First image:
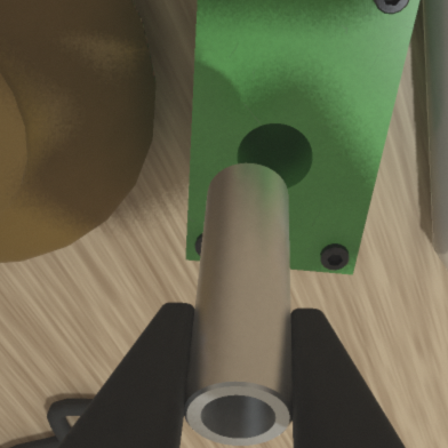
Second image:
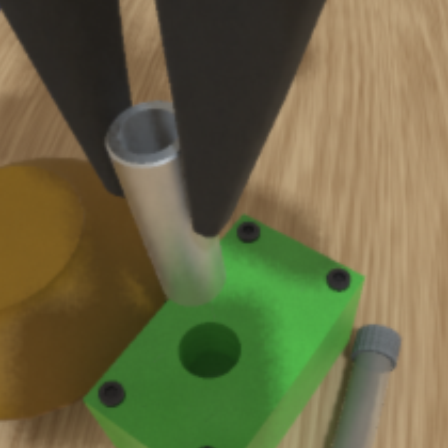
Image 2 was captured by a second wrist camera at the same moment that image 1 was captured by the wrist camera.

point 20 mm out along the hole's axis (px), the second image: (202, 309)
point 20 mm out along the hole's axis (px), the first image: (275, 210)
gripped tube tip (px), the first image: (247, 196)
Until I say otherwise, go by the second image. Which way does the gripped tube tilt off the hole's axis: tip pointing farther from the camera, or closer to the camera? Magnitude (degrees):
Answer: farther, 4 degrees
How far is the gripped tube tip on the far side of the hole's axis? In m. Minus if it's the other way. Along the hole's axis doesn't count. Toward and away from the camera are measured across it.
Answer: 0.0071
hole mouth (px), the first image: (274, 157)
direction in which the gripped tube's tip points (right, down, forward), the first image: [0.02, -0.72, 0.70]
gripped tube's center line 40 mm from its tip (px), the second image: (159, 164)
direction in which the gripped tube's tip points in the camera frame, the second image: [0.12, 0.48, 0.87]
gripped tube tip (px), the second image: (193, 277)
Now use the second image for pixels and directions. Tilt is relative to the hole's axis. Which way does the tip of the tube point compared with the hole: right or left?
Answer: Right
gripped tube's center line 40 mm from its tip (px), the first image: (240, 367)
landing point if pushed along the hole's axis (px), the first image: (250, 136)
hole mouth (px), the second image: (209, 349)
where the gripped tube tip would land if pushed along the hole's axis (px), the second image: (202, 326)
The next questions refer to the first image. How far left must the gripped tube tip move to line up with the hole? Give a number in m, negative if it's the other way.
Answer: -0.0052
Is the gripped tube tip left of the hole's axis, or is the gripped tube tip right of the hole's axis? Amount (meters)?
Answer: left, 0.0052 m
